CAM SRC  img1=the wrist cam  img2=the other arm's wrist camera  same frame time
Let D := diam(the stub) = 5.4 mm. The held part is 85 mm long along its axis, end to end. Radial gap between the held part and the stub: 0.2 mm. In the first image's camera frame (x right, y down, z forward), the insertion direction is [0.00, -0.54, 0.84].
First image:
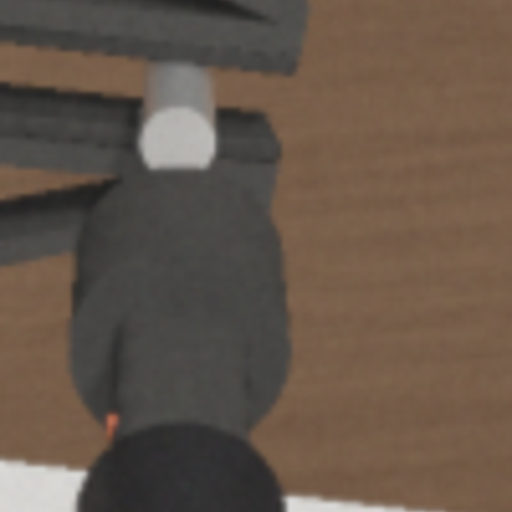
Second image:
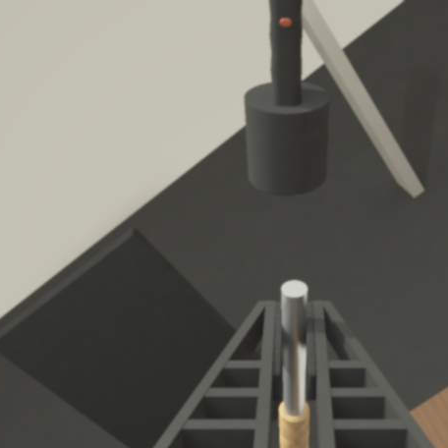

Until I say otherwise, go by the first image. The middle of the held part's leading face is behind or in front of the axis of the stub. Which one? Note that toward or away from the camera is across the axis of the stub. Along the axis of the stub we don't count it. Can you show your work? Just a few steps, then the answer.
The first image: leading end at (179, 264), stub at (178, 143)
The second image: leading end at (287, 176), stub at (294, 288)
Let g be the gap along the axis, d the offset away from the first image's camera, and s the offset to the right in the first image
s ≈ 0.0 mm
In the first image it looks 7.6 mm out along the axis: 0.34 g + 0.94 d = 7.6
In the second image it looks 19.6 mm out along the axis: 0.76 g + 0.11 d + 0.63 s = 19.6
Solving: g = 26.0 mm, d = -1.3 mm
Answer: In front
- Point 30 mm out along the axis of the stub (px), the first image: (179, 307)
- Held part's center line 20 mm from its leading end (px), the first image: (179, 394)
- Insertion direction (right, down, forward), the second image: [0.00, 0.75, 0.66]
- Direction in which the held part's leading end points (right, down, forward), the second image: [0.00, 0.75, 0.66]
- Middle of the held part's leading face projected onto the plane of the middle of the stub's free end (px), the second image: (288, 289)
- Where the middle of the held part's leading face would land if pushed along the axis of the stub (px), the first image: (178, 127)
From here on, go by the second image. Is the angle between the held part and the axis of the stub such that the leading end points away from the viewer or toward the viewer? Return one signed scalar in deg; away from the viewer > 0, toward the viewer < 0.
0
